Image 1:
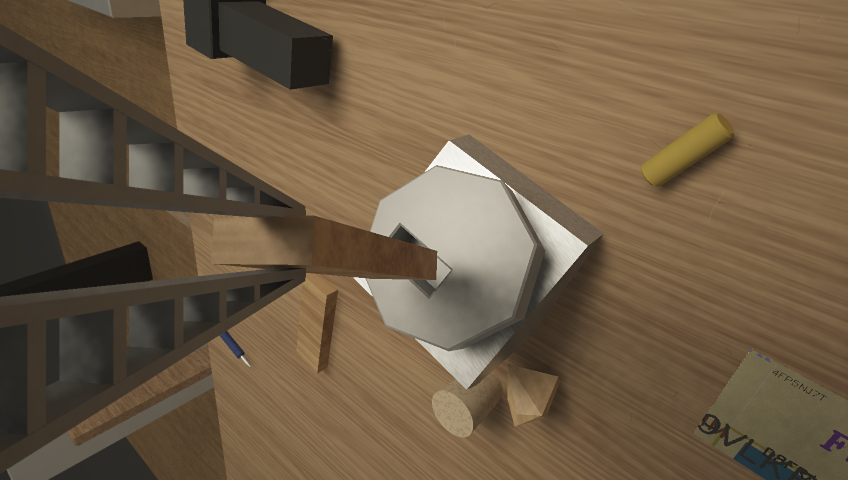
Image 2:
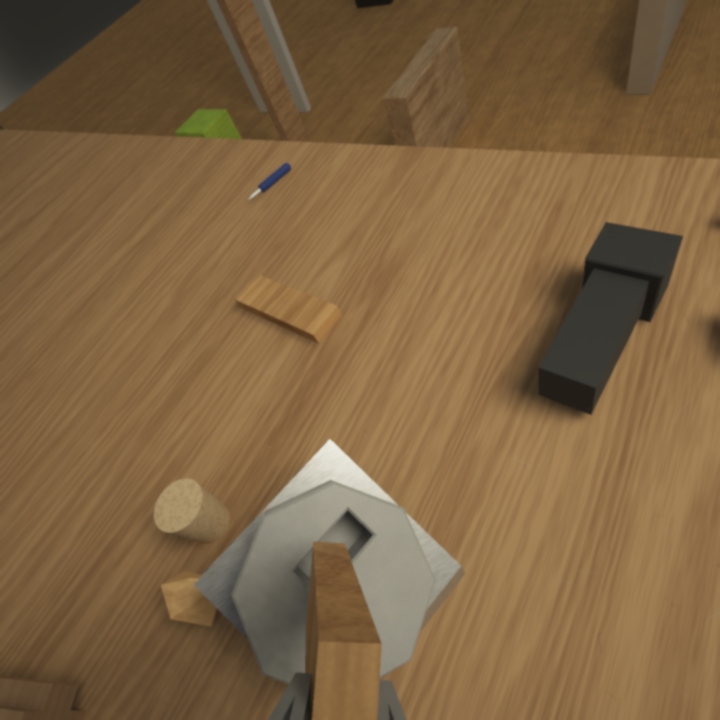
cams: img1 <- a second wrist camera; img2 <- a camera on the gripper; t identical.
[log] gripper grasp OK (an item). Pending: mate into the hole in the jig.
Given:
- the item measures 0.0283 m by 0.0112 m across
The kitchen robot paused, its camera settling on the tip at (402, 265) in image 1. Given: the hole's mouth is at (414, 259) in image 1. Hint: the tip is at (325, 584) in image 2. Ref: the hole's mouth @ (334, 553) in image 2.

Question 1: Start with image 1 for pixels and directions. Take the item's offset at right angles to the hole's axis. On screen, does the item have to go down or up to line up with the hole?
Up
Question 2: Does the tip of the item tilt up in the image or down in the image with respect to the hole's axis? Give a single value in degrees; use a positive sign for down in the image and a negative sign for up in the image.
-1.0
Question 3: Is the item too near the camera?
Yes
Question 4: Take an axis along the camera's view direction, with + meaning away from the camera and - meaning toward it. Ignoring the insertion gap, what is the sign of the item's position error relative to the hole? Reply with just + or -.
-
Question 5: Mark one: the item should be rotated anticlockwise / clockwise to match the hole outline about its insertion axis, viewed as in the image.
clockwise
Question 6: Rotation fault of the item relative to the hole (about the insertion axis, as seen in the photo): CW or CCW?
CCW
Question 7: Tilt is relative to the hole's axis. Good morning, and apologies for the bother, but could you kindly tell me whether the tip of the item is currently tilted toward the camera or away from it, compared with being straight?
Away
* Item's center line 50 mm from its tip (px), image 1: (340, 254)
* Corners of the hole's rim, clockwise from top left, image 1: (399, 225), (450, 269), (429, 296), (380, 250)
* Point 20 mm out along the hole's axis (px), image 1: (395, 255)
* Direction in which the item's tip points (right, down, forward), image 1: [0.34, 0.11, 0.93]
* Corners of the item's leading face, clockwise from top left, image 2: (313, 541), (344, 543), (338, 628), (305, 627)
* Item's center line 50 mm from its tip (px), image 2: (332, 642)
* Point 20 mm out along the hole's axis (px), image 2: (338, 563)
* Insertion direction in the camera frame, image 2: [-0.14, 0.20, 0.97]
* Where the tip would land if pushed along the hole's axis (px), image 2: (321, 568)
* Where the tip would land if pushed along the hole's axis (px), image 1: (426, 270)
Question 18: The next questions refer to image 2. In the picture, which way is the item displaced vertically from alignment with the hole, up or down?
Down
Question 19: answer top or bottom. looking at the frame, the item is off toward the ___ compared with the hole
bottom
